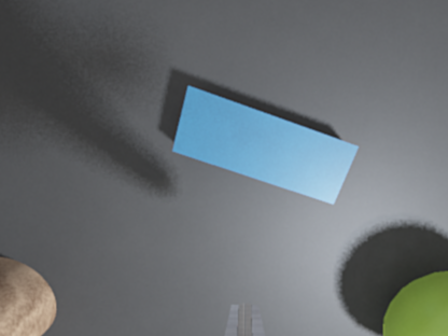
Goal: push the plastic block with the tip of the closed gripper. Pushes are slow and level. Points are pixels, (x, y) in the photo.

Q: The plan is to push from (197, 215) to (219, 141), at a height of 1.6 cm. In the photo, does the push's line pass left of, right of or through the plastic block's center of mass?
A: Left of it

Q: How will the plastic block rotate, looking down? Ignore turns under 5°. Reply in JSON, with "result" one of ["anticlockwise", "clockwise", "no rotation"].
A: {"result": "clockwise"}
